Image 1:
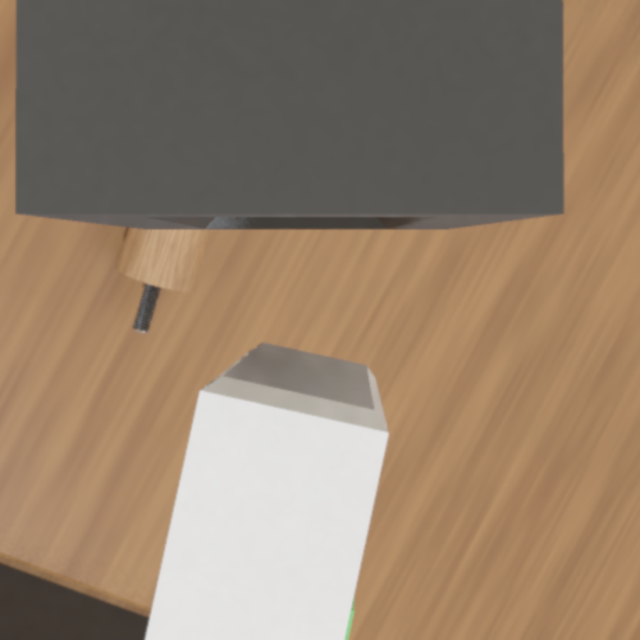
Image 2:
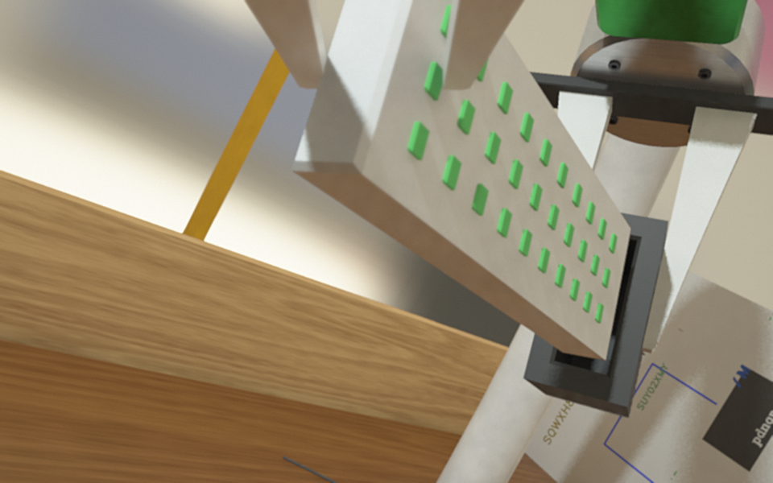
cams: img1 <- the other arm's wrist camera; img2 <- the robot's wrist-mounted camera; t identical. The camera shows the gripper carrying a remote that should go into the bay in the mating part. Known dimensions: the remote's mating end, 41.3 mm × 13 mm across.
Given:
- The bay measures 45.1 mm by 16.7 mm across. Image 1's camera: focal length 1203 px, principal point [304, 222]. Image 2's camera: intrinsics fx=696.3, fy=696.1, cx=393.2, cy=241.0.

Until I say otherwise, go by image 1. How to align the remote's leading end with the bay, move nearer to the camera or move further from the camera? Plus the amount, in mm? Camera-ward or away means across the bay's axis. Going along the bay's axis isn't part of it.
further, 0.3 mm

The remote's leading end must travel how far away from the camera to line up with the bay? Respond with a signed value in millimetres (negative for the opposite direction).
0.3

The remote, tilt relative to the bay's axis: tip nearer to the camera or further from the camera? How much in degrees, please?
further, 1°

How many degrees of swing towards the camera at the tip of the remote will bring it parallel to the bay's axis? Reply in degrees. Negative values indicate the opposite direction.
1

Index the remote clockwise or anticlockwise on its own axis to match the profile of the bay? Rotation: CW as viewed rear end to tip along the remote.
clockwise

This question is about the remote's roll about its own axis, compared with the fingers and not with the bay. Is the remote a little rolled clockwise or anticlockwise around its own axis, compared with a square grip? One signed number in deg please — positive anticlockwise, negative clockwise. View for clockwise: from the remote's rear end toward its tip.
-17

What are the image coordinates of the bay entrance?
[294, 224]

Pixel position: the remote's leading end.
[308, 369]

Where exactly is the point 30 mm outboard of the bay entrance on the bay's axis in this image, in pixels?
[293, 578]

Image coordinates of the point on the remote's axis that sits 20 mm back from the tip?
[257, 602]

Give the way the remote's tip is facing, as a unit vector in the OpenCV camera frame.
[0.21, -0.98, 0.03]

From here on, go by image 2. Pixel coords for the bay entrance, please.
[595, 299]

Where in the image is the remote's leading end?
[598, 291]

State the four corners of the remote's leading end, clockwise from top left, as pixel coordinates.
[592, 230], [627, 233], [603, 356], [568, 349]

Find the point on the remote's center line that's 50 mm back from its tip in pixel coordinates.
[546, 236]

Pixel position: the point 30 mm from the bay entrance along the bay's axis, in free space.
[590, 277]

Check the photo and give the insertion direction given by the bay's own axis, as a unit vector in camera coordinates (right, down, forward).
[0.31, 0.28, 0.91]

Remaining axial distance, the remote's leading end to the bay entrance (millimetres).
12.3 mm

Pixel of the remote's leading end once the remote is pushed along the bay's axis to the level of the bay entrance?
[599, 299]

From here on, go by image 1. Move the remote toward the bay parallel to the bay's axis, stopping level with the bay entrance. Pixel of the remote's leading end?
[308, 224]

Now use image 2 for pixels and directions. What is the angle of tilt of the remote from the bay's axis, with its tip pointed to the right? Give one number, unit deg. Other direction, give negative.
12
